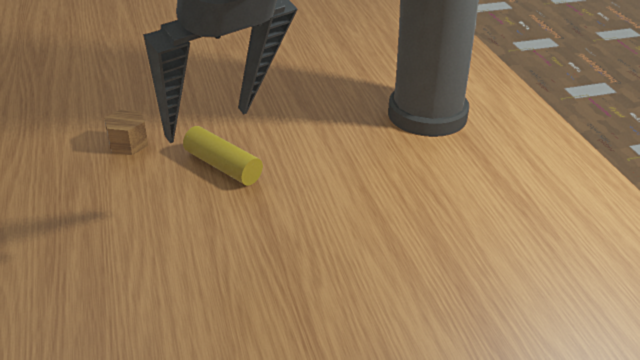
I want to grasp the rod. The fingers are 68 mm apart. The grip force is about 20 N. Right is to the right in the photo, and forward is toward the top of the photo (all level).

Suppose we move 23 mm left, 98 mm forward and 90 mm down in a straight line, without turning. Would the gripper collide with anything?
No
